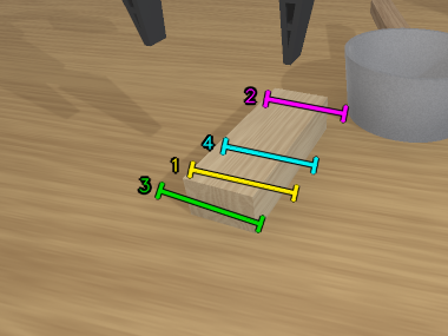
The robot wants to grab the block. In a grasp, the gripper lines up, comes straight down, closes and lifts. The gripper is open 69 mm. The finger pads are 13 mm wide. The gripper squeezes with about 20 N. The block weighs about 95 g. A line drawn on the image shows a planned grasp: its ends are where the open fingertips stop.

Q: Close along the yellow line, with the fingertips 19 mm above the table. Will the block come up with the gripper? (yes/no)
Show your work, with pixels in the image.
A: Open fingertips: [191, 169] and [295, 193]
Way in: clear.
The fingers overlap it by 9 mm from their tips.
Width at the pads: 43 mm
Once gripped, the pads press on it head-on.
Weight: about 95 g
Center of mass: [267, 149], 43 mm horizontally from the middle of where it's gripped
The pads can hold that.
Answer: yes
